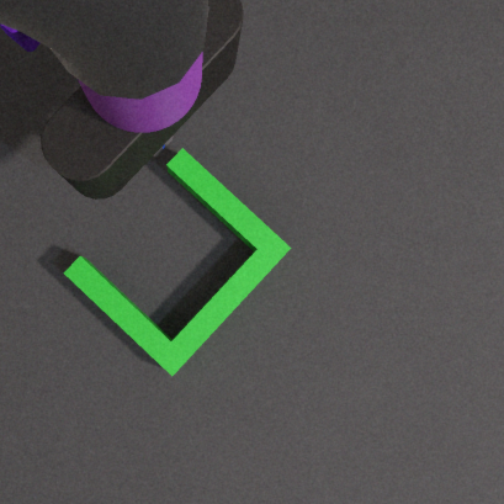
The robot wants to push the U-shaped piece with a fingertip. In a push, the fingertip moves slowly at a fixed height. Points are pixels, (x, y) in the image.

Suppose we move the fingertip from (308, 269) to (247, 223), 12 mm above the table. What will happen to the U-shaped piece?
It slides, and turns counterclockwise by about 20° (seen from above).
